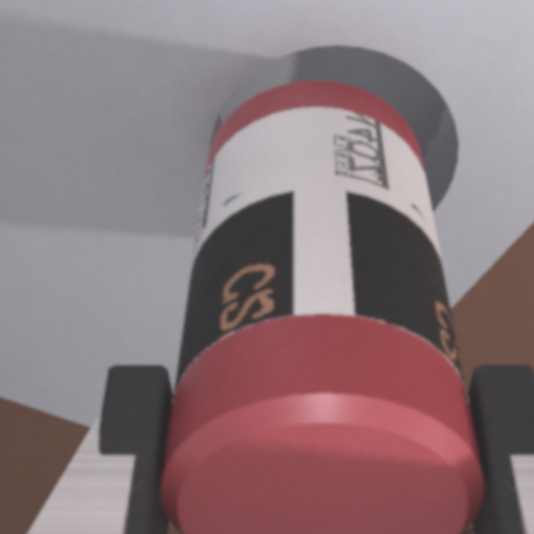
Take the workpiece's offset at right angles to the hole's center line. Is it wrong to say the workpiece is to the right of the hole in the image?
Yes
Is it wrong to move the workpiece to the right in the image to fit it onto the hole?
No
